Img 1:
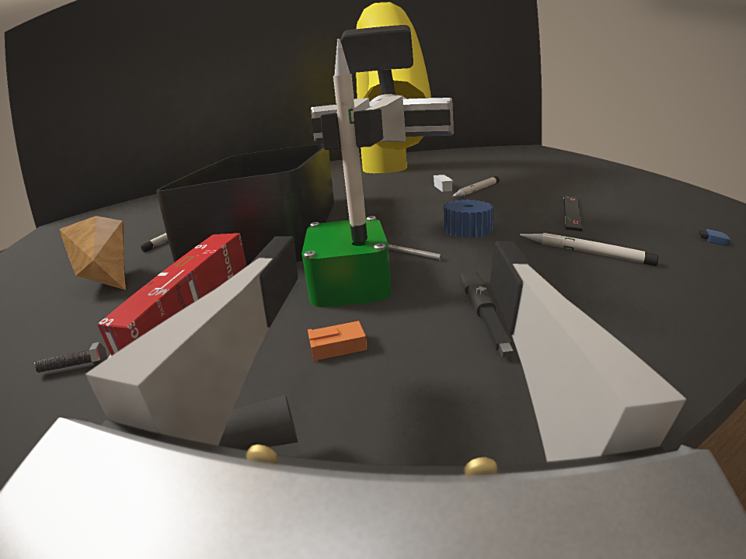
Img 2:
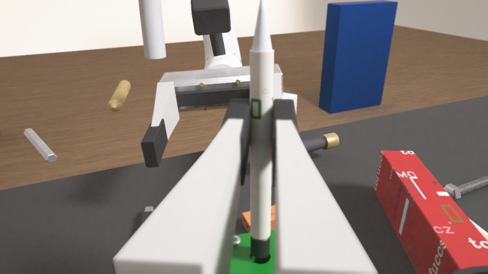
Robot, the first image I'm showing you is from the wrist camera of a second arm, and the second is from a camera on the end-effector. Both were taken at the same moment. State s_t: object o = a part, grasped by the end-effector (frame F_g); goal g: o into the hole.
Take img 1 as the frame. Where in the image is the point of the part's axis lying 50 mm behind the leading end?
(351, 161)
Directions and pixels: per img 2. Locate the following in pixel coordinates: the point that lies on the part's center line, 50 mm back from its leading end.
(260, 163)
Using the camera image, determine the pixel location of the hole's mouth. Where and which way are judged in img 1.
(360, 242)
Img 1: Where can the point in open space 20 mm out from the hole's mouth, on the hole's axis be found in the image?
(357, 212)
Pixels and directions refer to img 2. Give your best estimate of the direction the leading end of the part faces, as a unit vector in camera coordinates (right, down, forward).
[0.01, 0.94, 0.35]
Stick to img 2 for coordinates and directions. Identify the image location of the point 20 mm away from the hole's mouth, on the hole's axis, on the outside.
(260, 224)
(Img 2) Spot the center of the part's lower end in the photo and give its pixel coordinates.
(260, 253)
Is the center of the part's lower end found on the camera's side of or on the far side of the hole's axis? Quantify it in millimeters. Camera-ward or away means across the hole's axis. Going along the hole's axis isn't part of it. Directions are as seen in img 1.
0.0 mm
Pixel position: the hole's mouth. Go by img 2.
(260, 256)
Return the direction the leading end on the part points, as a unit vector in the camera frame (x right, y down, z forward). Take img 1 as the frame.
[0.08, 0.86, 0.51]
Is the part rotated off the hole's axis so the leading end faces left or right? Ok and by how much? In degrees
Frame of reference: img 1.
right, 1°
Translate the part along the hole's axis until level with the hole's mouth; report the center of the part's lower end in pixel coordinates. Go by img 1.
(360, 242)
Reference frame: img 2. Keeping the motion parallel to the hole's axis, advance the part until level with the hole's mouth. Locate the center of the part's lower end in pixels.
(260, 256)
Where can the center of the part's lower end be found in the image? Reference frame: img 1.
(359, 240)
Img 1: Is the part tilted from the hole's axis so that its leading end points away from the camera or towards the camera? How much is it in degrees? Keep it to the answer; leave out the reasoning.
away, 5°
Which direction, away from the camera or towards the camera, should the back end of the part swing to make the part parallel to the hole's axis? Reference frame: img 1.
away
